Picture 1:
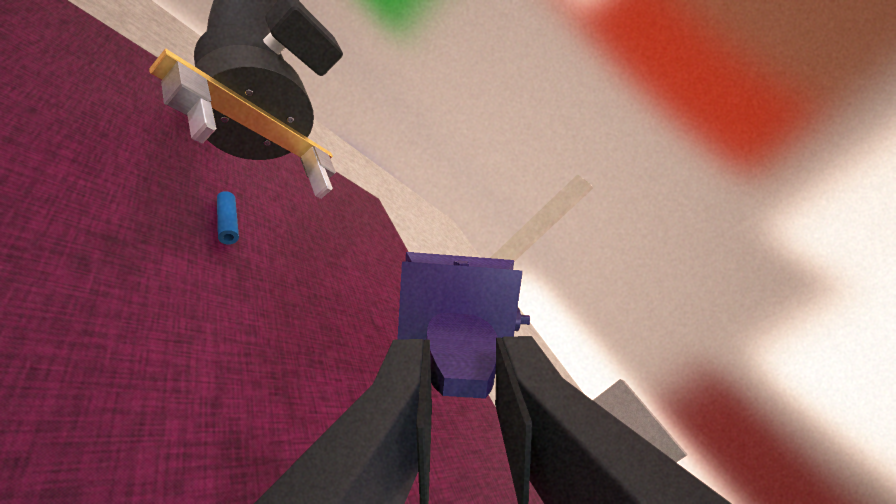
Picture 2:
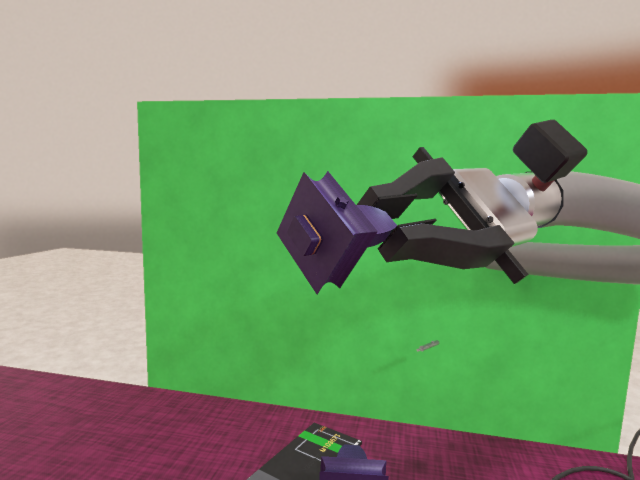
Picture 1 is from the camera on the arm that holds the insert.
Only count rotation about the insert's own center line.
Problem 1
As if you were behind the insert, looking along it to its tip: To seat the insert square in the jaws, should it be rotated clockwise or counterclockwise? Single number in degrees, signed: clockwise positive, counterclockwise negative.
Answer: -6
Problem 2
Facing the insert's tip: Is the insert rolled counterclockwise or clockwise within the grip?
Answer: Counterclockwise
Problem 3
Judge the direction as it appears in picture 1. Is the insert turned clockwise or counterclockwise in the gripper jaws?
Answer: Clockwise
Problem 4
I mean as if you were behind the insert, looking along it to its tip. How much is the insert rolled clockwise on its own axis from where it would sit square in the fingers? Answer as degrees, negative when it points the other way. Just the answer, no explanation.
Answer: 6
